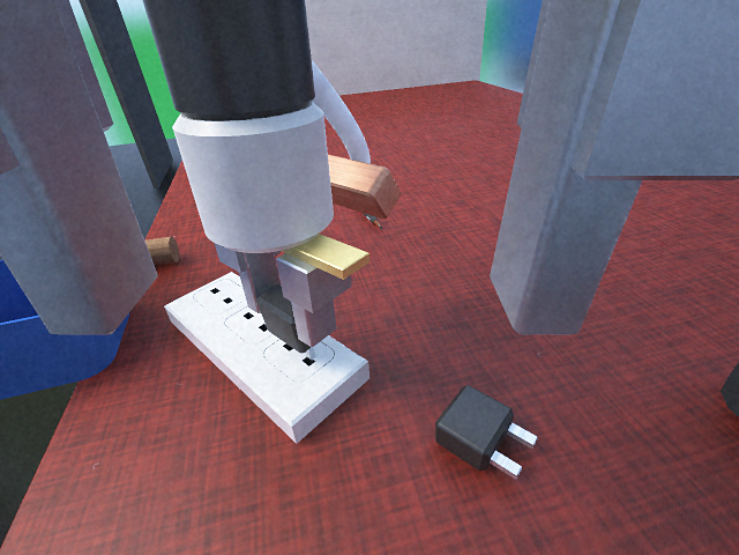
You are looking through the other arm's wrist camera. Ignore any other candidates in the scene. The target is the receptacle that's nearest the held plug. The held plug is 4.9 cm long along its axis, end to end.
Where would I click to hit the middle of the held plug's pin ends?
(300, 349)
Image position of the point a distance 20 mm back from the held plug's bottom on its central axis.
(294, 330)
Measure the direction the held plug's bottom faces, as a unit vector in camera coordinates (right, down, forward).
[0.09, 0.75, 0.65]
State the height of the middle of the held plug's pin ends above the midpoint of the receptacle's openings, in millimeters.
2
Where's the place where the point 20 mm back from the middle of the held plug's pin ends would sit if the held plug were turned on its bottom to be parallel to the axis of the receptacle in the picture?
(295, 328)
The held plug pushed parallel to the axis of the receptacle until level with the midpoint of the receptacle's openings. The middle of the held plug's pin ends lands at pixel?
(300, 351)
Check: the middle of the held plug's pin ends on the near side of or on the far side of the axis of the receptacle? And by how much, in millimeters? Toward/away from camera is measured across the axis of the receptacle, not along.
1 mm to the far side
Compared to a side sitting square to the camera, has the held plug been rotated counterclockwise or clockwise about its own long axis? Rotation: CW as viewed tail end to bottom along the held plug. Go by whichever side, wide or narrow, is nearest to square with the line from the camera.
Counterclockwise
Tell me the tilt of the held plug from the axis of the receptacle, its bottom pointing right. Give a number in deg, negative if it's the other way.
3.5
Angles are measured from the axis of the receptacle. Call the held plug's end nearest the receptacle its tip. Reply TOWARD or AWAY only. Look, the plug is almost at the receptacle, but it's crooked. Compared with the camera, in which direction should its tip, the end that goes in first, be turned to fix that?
TOWARD
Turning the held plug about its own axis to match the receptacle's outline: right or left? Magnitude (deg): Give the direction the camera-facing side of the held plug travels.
2.9 degrees left
